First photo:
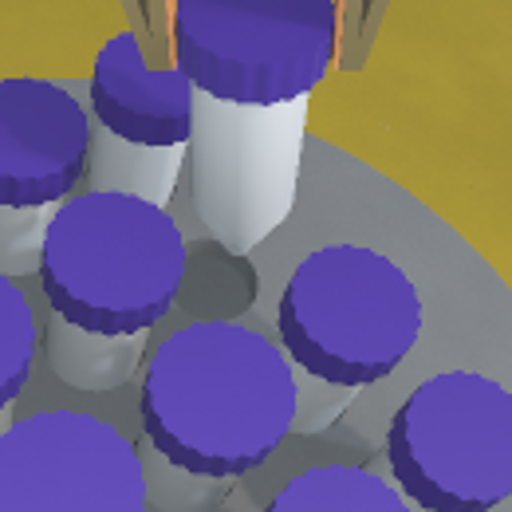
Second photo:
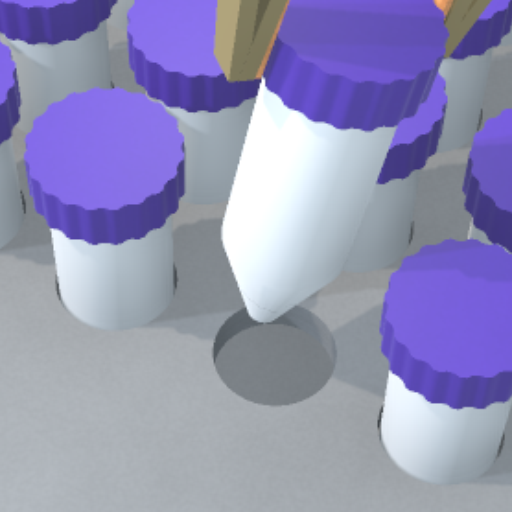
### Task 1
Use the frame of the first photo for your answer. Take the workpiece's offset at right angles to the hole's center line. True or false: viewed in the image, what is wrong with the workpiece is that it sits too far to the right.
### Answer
True
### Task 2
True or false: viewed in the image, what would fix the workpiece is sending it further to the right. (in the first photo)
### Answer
False
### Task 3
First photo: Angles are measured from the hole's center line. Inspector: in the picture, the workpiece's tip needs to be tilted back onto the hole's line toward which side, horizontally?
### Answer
Left
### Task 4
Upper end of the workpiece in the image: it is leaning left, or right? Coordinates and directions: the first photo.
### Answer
left
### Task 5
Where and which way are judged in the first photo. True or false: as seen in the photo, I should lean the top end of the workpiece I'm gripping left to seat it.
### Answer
False
